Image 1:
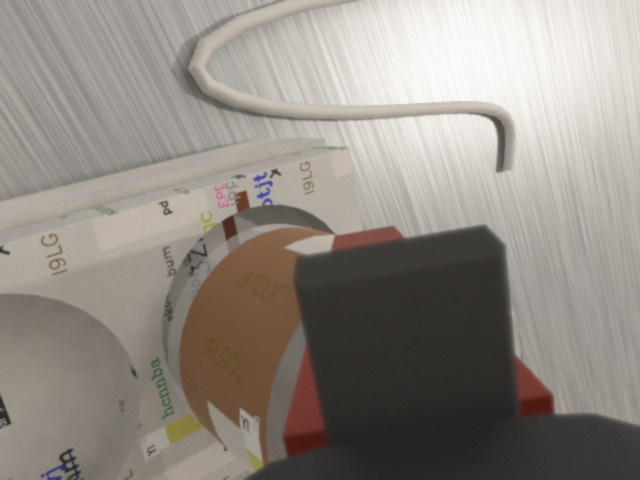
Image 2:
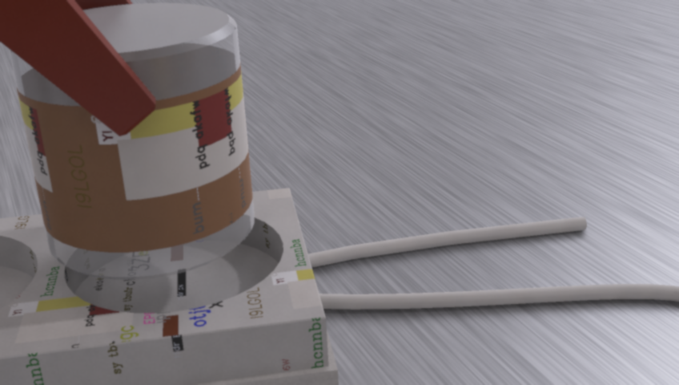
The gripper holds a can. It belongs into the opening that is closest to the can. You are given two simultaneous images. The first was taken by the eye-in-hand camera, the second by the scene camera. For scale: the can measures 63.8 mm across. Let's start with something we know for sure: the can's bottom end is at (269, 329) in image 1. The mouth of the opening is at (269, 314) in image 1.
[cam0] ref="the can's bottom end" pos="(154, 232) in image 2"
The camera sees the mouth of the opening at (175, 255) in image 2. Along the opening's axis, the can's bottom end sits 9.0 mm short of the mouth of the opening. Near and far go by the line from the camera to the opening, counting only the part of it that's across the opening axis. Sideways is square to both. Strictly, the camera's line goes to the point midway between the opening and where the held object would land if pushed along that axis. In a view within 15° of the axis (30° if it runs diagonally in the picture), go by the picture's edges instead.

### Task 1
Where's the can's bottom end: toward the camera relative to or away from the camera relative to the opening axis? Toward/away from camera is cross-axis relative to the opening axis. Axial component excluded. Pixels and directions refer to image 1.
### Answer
toward
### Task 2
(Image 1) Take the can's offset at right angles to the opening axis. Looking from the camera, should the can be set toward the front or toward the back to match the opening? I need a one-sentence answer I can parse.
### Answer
It should be set toward the back.
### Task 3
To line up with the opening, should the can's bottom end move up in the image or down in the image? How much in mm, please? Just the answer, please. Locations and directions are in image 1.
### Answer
up, 4.1 mm
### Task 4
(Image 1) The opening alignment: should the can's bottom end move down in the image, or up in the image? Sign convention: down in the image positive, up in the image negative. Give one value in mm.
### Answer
-4.1
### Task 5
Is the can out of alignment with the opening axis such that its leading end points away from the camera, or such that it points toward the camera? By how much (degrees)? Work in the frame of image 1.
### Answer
0°
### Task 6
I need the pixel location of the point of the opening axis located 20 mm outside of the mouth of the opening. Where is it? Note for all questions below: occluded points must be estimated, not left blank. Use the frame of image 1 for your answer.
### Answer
(305, 332)
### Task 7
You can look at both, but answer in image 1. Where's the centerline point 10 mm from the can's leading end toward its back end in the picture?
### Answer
(287, 339)
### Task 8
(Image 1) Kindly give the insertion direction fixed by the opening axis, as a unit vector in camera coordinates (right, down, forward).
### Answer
[-0.58, -0.15, 0.80]
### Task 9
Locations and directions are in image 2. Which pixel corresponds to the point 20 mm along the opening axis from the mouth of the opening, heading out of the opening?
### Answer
(167, 198)
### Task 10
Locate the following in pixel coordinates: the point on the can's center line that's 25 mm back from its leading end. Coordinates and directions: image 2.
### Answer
(143, 158)
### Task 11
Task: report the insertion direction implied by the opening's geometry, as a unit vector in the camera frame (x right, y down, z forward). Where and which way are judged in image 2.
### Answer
[0.04, 0.91, 0.41]
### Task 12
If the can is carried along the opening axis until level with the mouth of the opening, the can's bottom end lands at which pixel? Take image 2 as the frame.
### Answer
(157, 257)
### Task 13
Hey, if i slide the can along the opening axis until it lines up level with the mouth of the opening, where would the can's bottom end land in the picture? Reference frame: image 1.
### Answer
(254, 321)
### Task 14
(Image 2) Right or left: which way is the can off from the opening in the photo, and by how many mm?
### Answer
Left, 5.6 mm
